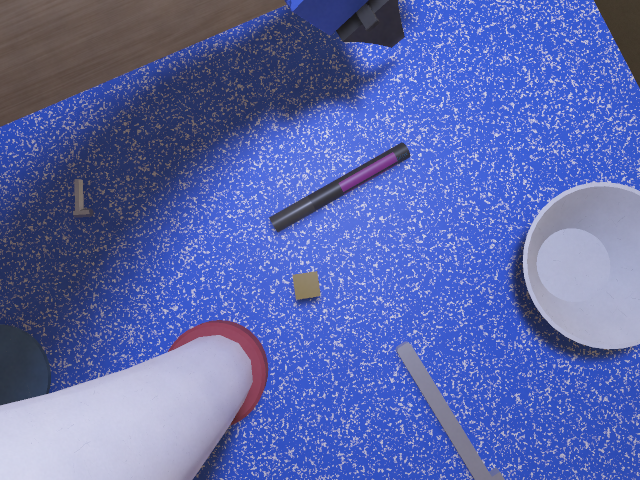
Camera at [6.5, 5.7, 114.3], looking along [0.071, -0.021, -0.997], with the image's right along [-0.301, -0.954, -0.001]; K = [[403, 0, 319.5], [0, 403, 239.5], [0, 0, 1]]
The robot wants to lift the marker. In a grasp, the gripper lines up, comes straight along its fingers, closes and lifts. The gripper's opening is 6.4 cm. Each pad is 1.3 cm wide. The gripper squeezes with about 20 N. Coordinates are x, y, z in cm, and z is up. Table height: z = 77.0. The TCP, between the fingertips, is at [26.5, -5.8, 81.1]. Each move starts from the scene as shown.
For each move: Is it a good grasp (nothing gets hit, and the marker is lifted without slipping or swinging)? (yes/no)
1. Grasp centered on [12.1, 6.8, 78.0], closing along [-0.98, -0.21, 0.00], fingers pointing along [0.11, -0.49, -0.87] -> yes
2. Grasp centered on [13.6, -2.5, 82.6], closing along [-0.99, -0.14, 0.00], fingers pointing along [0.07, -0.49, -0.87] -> no
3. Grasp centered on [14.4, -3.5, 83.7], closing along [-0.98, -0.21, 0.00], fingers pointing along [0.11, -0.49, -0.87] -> no
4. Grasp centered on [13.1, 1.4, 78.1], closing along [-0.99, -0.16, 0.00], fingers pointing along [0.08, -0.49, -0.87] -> yes
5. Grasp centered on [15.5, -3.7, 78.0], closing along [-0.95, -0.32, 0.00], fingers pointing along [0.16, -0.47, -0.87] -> yes
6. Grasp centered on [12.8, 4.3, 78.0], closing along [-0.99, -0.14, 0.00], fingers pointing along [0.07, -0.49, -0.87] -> yes
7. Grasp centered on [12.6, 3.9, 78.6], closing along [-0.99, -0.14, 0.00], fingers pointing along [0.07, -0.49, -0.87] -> no
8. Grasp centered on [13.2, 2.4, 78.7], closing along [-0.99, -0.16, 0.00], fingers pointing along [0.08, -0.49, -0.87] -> no
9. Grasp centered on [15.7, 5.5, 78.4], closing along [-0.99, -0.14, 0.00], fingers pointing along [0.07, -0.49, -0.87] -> no
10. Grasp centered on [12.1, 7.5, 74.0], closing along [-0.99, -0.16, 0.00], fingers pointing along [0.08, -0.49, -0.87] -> no
